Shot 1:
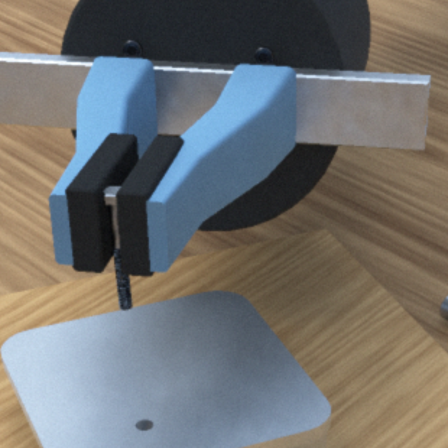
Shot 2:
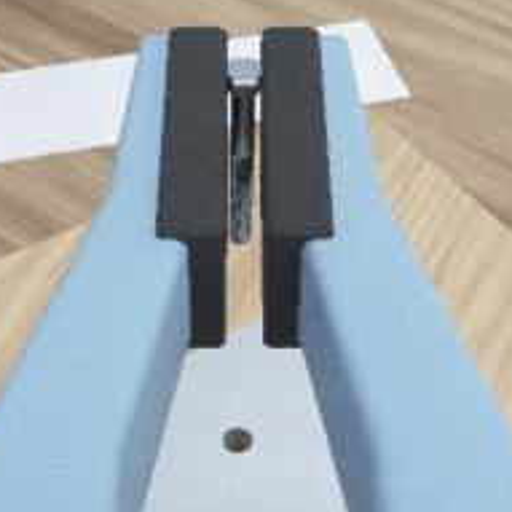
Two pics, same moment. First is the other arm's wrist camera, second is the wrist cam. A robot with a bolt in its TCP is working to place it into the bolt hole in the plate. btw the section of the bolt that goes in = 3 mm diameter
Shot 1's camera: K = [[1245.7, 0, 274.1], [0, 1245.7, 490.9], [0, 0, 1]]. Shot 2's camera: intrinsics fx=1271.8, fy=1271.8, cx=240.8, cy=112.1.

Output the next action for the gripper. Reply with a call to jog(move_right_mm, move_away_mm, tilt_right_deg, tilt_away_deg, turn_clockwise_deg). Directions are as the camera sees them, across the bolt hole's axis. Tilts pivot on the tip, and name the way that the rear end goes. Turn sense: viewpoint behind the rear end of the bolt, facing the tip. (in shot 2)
jog(-0.4, -4.6, -1, 2, 0)

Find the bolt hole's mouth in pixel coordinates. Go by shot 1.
(144, 425)

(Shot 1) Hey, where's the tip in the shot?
(125, 307)

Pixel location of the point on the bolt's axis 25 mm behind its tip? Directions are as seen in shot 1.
(114, 199)

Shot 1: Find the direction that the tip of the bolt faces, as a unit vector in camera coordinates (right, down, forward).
[0.02, 0.80, 0.61]

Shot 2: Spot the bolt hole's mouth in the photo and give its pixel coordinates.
(237, 440)

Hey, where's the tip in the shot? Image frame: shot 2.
(240, 237)

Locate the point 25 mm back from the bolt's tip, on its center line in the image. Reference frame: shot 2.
(243, 82)

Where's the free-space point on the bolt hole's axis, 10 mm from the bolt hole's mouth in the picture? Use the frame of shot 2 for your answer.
(237, 393)

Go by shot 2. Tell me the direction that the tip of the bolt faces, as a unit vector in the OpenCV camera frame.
[-0.02, 0.77, 0.64]

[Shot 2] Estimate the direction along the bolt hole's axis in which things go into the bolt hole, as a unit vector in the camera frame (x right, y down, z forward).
[0.00, 0.79, 0.62]

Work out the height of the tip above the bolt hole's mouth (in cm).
3.5 cm

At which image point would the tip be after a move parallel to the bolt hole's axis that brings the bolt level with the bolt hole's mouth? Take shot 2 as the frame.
(240, 413)

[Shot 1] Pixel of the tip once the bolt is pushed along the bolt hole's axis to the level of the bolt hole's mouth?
(138, 436)
